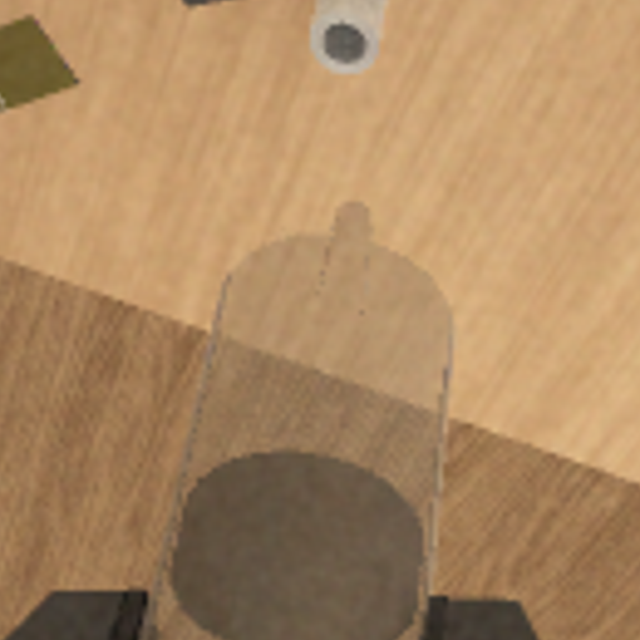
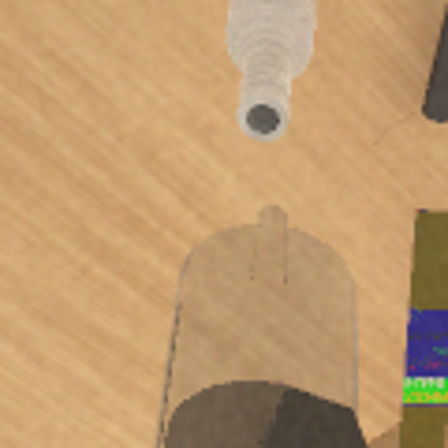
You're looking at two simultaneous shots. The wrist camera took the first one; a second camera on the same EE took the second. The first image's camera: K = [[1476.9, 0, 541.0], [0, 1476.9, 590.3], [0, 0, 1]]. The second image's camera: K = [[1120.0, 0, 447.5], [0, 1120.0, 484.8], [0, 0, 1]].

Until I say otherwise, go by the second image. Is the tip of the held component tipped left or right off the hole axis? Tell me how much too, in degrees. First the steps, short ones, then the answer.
Tip at (273, 215)
30 mm back along its center line: (262, 385)
If it were straight, that would be at (261, 384)
The difference has a component of 0.9 px right
At about 9.34 px/mm, that's 0.9 / 9.34 = 0.1 mm
Its rear end leans asin(0.1 / 30) = 0° that way
=> 0°
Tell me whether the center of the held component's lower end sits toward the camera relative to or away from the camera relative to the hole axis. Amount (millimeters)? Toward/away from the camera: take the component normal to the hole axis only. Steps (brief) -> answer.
The second image: tip at (273, 215), hole at (263, 119)
The first image: tip at (354, 215), hole at (344, 43)
Let g be the gap along the axis, d the offset away from the second image's camera, and s the offset to the right in the second image
s ≈ 2.4 mm
In the second image it looks 11.3 mm out along the axis: 0.53 g + 0.85 d - 0.01 s = 11.3
In the first image it looks 3.7 mm across the axis (right is positive): -0.87 d + 0.49 s = 3.7
Solving: g = 26.0 mm, d = -2.9 mm
=> toward, 2.9 mm
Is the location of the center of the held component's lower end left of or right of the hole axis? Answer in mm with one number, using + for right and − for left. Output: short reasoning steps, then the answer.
Tip at (273, 215), hole at (263, 119)
Gap along the axis ≈ 25.9 mm
Pushed straight in, it lands at (281, 103)
Its miss has a component of 17.0 px right
Scale that way ≈ 7.2 px/mm
Offset = 17.0 / 7.2 = 2.4 mm
=> 2.4
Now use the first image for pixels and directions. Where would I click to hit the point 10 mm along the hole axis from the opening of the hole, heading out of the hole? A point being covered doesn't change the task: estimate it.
(334, 100)
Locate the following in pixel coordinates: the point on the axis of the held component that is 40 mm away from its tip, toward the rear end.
(302, 546)
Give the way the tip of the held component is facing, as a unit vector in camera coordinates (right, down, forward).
[0.03, -0.80, 0.60]
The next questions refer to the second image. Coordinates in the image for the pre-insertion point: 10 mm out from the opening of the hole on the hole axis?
(259, 159)
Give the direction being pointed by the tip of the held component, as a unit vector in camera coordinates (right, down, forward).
[-0.06, -0.77, 0.64]
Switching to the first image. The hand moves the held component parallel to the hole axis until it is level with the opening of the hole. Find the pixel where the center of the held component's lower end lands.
(378, 57)
